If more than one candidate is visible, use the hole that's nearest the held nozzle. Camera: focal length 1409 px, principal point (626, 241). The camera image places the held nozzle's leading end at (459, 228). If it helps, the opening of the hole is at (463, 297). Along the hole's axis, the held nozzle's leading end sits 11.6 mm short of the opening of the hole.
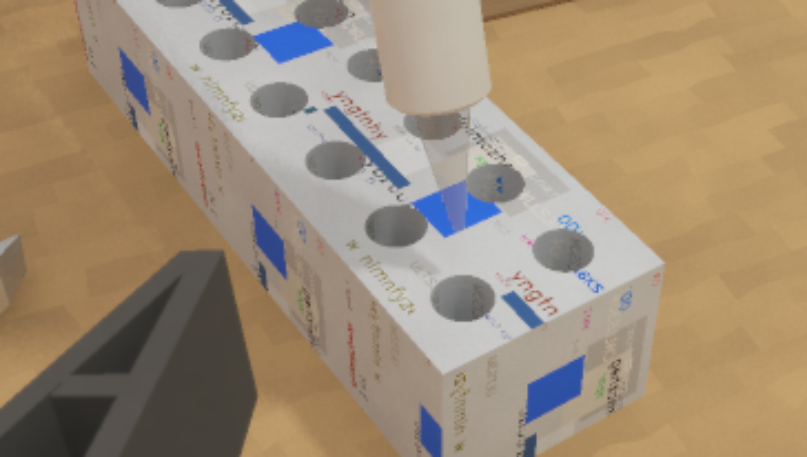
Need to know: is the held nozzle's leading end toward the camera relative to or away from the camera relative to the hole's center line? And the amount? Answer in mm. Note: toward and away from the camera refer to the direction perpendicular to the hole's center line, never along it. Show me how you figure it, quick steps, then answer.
Tip at (459, 228), hole at (463, 297)
Gap along the axis ≈ 11.6 mm
Pushed straight in, it lands at (458, 273)
Its miss has a component of 24.6 px away from the camera
Scale that way ≈ 3.79 px/mm
Offset = 24.6 / 3.79 = 6.5 mm
Answer: Away, 6.5 mm
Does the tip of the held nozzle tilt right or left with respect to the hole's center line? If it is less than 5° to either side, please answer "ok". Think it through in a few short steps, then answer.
Tip at (459, 228)
30 mm back along its center line: (436, 76)
If it were straight, that would be at (460, 100)
The difference has a component of 25.4 px left
At about 5.84 px/mm, that's 25.4 / 5.84 = 4.3 mm
Its top leans asin(4.3 / 30) = 8° that way, so its tip points right
Answer: Right
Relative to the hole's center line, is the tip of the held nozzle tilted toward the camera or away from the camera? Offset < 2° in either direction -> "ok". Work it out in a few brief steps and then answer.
Tip at (459, 228)
30 mm back along its center line: (436, 76)
If it were straight, that would be at (460, 100)
The difference has a component of 30.2 px away from the camera
At about 3.57 px/mm, that's 30.2 / 3.57 = 8.5 mm
Its top leans asin(8.5 / 30) = 16° that way, so its tip points toward the camera
Answer: Toward
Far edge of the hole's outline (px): (463, 274)
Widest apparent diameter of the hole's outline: 66 px
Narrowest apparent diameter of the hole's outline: 47 px
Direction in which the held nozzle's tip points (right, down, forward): [0.08, 0.88, 0.47]
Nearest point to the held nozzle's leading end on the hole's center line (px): (463, 253)
